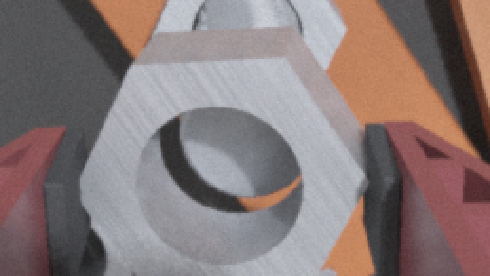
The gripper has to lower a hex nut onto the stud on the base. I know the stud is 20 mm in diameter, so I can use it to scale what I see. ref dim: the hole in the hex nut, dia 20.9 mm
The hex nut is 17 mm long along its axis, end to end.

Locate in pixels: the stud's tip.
(249, 136)

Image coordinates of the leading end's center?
(234, 143)

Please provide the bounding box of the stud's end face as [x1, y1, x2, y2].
[185, 74, 313, 195]

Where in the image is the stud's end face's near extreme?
(249, 74)

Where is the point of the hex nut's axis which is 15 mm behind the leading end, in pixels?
(220, 181)

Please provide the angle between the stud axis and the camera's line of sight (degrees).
20°

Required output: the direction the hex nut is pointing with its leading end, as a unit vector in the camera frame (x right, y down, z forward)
[0.12, -0.35, 0.93]

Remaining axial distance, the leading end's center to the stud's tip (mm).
4 mm

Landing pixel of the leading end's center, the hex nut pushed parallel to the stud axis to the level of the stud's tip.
(234, 134)

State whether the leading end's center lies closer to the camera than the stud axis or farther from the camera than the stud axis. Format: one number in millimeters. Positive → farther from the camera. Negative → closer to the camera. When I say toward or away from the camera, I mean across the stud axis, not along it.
0

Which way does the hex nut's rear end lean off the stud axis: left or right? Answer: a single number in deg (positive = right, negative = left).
-6

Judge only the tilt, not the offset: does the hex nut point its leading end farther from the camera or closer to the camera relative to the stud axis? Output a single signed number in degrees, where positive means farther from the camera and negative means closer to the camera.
1

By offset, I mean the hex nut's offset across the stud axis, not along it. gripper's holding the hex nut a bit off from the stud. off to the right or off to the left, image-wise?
to the left

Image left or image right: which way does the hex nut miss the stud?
Image left
